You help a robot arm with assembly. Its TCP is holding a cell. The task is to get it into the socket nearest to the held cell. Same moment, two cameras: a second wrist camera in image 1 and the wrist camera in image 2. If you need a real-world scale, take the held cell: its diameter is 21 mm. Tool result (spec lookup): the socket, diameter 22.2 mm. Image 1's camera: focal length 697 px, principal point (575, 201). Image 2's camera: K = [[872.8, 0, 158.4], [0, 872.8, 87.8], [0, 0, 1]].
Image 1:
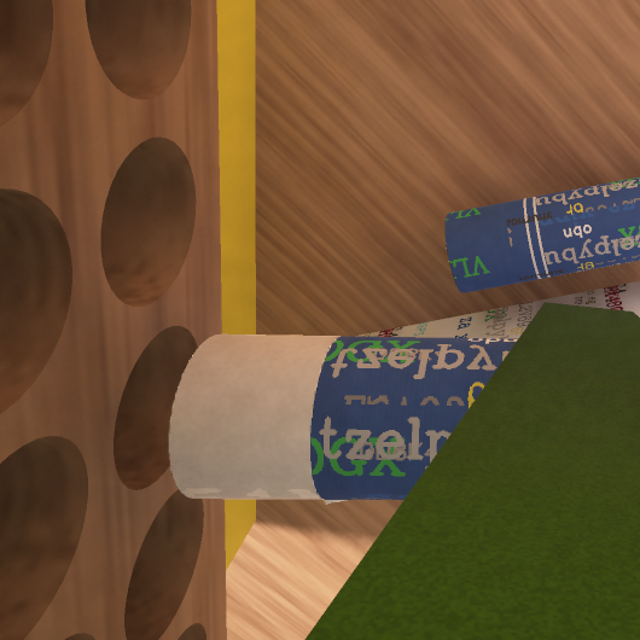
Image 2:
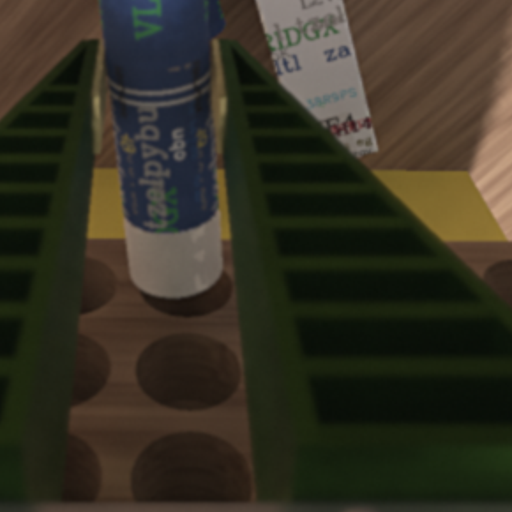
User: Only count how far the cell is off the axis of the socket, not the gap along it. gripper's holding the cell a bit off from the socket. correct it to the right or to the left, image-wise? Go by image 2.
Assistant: to the right
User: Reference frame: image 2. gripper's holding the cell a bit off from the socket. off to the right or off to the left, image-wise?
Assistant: to the left
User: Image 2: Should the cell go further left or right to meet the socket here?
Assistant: right
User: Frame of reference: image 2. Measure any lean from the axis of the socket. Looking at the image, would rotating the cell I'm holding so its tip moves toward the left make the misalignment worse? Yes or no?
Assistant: No
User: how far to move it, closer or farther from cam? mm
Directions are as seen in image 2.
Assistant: farther, 5 mm
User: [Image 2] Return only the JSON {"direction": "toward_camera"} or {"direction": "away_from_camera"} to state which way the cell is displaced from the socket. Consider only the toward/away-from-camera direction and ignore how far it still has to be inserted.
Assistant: {"direction": "toward_camera"}
